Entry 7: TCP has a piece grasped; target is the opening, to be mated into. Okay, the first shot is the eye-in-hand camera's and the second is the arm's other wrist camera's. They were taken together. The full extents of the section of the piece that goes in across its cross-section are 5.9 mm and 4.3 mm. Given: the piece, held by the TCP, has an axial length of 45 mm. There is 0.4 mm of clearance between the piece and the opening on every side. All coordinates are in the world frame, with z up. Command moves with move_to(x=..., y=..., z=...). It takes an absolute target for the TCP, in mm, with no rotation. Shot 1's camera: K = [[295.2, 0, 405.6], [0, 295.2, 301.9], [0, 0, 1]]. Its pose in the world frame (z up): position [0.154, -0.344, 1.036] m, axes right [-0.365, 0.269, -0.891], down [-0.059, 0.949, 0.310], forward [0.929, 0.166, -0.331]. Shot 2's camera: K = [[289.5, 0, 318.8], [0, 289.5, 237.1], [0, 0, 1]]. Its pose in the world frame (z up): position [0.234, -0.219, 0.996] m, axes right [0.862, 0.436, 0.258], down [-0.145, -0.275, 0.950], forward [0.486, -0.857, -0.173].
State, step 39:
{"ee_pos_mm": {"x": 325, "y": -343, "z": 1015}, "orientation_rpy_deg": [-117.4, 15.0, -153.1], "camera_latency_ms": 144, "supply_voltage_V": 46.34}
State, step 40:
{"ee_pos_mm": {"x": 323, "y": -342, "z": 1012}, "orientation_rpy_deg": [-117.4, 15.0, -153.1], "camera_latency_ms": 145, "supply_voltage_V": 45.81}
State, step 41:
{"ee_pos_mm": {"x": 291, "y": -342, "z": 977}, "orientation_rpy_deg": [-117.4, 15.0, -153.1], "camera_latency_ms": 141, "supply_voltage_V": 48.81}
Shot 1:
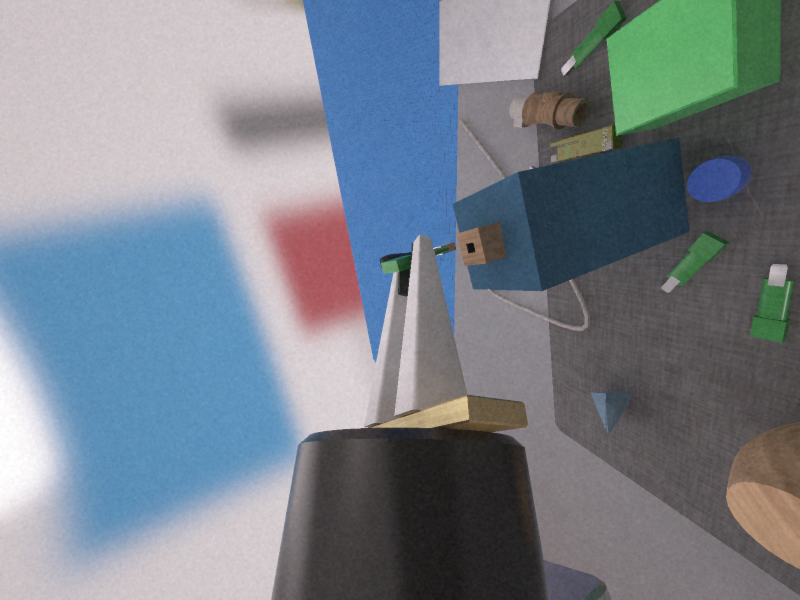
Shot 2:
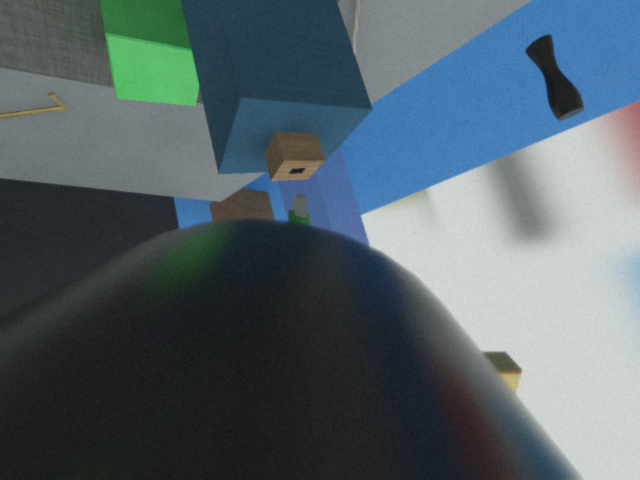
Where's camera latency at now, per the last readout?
141 ms

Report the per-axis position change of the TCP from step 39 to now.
{"x": -34, "y": 1, "z": -38}
